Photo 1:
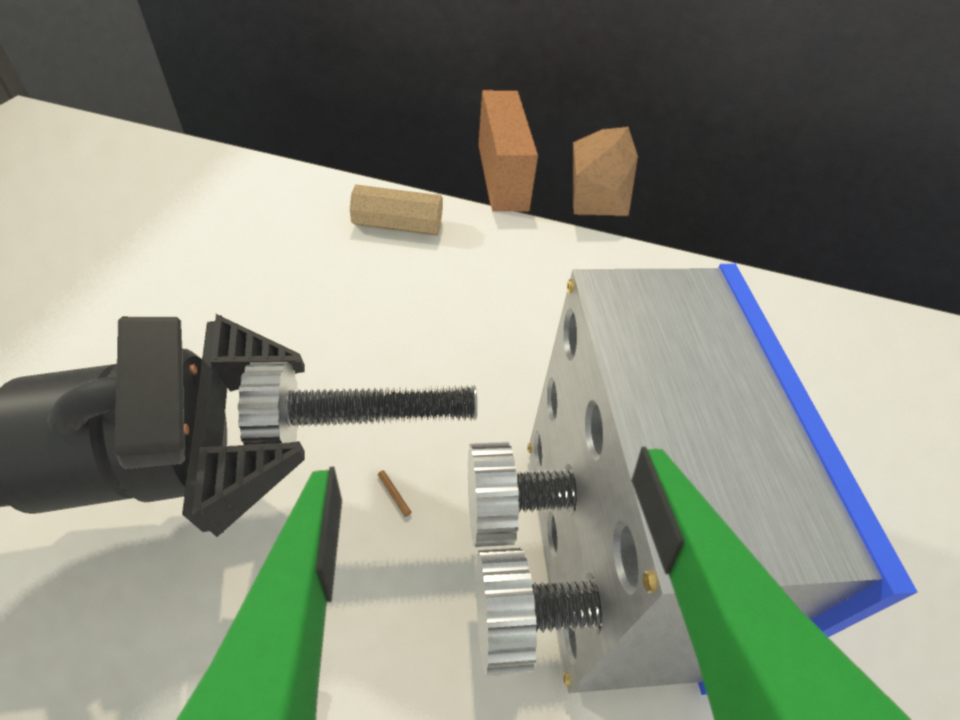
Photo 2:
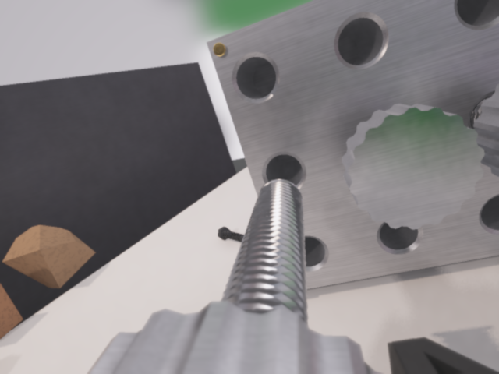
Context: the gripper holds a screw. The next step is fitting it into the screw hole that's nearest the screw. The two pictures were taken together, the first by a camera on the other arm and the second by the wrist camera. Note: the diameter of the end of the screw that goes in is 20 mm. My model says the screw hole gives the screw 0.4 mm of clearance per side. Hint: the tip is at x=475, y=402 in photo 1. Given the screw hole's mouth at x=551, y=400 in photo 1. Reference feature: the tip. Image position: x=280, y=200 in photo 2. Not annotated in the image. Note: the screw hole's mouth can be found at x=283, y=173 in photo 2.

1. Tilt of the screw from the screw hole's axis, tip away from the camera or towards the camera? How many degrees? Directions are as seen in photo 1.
0°
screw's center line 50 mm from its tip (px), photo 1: x=380, y=405
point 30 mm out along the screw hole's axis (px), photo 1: x=496, y=401
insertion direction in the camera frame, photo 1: [0.99, -0.02, 0.10]
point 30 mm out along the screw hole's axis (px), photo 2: x=281, y=191
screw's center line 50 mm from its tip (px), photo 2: x=270, y=262
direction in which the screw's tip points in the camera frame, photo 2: [0.14, -0.33, 0.93]
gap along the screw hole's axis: 41.2 mm
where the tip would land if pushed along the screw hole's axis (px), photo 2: x=283, y=173
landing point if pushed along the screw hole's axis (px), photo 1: x=551, y=400
